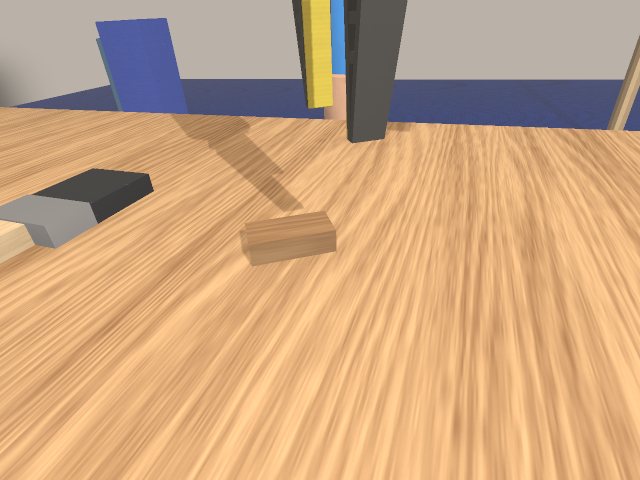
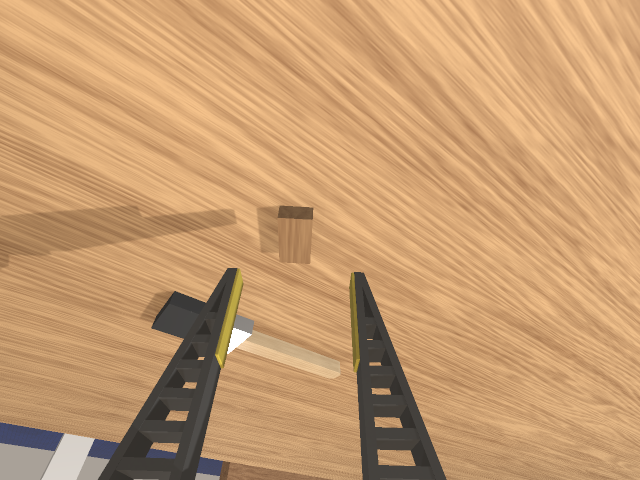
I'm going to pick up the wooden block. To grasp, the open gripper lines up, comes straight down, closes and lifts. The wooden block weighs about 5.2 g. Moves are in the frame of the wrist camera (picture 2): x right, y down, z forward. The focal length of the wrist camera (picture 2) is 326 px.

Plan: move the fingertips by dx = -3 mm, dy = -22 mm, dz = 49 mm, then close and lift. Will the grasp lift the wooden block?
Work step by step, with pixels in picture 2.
Open fingertips: (255, 231) and (337, 234)
Their height above the table: 7 mm
Way in: clear.
The fingers overlap it by 4 mm from their tips.
Width at the pads: 19 mm
Once gripped, the pads press on it head-on.
Weight: about 5.2 g
Center of mass: (295, 236), 4 mm horizontally from the middle of where it's gripped
The pads can hold that.
Answer: Yes.

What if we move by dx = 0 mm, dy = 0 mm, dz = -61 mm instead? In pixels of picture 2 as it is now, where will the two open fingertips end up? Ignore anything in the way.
(188, 300) and (370, 306)

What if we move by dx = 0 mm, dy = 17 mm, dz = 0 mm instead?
(242, 313) and (350, 317)
